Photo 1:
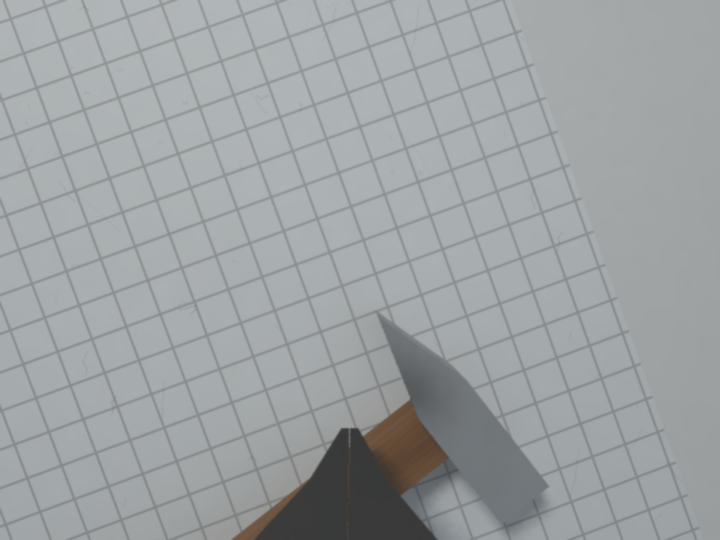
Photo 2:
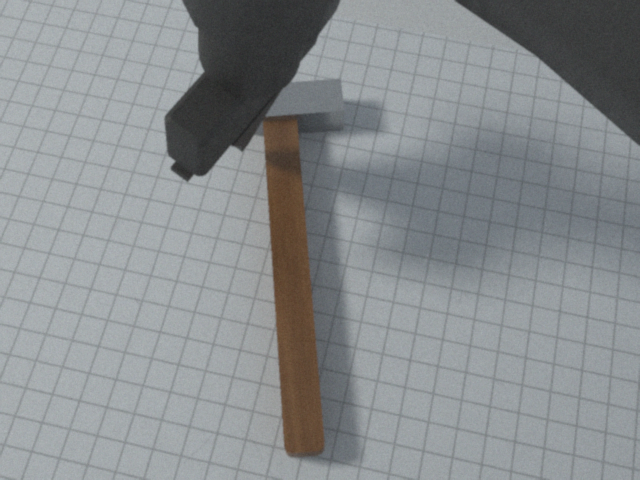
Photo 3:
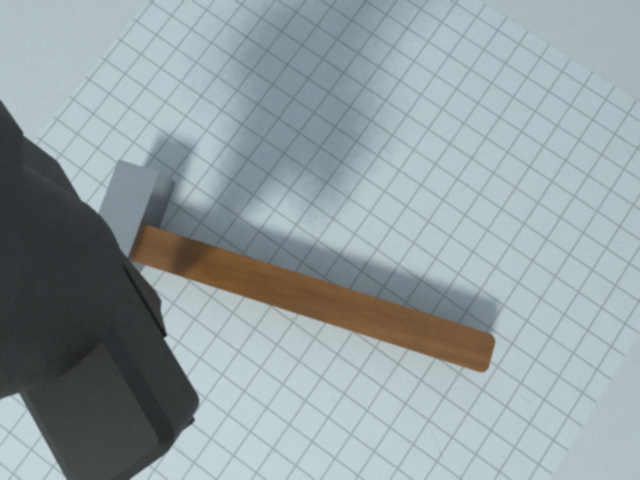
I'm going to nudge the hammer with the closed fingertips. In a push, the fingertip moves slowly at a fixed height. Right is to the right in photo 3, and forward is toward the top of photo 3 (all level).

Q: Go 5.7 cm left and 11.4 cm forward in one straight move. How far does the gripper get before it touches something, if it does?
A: All the way
